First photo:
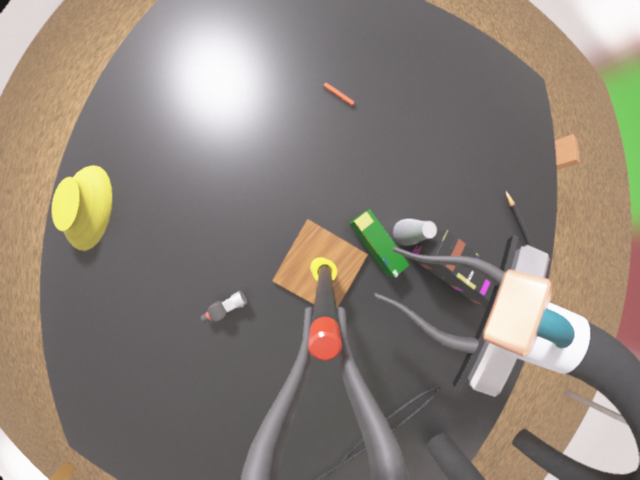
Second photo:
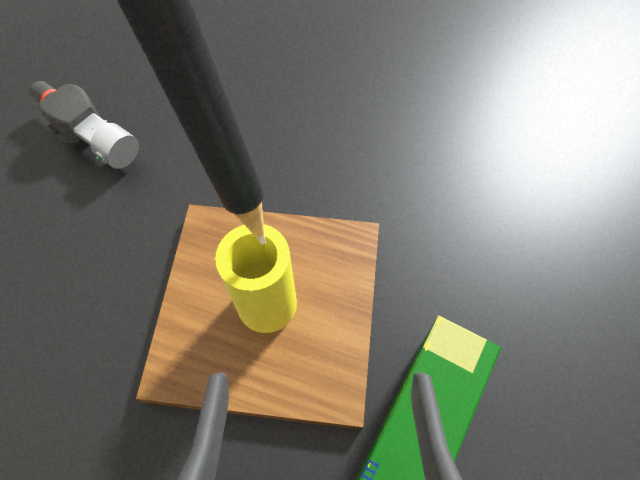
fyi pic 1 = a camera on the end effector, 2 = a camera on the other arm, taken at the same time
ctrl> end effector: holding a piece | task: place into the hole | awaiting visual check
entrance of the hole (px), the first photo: (324, 271)
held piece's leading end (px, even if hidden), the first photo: (325, 267)
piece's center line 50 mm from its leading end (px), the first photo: (325, 280)
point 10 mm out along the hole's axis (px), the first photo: (326, 272)
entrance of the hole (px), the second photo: (252, 255)
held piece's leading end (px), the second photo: (263, 243)
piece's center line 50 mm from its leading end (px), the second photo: (209, 121)
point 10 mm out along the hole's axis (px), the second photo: (248, 240)
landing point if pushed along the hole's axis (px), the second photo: (265, 249)
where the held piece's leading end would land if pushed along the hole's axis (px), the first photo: (324, 267)

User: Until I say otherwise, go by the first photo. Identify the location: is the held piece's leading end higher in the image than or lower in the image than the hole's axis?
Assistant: higher

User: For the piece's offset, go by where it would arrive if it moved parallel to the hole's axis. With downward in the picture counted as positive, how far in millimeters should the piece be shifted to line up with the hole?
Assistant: +4.1 mm

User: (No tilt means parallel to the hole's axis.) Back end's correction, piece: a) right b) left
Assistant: a

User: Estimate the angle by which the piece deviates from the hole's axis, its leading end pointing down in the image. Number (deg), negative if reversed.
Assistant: -5

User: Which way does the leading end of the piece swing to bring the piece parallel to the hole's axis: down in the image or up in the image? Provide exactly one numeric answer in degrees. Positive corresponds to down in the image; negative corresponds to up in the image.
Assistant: 5

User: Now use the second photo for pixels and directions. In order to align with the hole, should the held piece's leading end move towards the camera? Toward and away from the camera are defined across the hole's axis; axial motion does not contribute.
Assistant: yes

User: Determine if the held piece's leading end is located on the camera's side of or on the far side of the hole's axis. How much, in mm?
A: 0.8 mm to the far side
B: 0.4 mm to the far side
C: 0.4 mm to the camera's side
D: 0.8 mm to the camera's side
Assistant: A
